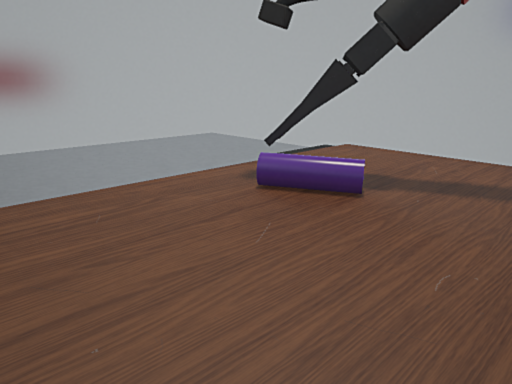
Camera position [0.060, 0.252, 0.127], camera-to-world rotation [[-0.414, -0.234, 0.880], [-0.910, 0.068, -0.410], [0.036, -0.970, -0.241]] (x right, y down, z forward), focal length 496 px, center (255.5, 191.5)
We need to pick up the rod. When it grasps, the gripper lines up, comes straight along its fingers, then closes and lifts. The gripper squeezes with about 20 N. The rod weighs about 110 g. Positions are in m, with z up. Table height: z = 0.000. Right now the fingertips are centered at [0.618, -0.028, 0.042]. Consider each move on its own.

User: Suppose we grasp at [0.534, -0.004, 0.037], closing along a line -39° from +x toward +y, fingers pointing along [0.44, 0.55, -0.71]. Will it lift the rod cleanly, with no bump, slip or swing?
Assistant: No

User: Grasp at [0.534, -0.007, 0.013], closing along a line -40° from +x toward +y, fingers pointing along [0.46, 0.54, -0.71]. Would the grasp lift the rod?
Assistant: Yes.

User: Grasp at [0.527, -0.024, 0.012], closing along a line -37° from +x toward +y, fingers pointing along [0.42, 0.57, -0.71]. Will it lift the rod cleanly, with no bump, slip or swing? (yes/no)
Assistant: yes

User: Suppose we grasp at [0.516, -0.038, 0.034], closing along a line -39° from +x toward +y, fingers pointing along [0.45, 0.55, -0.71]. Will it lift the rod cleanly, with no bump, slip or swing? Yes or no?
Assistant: No

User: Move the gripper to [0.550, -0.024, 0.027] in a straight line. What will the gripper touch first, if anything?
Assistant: The rod

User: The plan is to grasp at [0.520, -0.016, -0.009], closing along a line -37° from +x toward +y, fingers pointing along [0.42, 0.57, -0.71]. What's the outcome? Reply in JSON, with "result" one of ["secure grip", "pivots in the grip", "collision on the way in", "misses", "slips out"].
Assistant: {"result": "collision on the way in"}

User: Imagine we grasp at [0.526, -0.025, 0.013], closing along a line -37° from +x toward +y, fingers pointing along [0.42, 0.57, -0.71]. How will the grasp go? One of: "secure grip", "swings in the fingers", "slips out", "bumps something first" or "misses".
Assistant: secure grip

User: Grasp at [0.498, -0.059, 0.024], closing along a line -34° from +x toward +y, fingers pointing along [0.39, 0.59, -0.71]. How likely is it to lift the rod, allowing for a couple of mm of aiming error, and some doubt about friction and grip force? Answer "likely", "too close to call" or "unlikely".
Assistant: likely

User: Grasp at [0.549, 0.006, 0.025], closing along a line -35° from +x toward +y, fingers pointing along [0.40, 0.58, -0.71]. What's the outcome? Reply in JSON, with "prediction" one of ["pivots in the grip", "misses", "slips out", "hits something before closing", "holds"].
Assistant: {"prediction": "holds"}

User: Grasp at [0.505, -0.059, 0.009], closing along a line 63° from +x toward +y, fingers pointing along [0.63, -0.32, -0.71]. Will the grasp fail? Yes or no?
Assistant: Yes
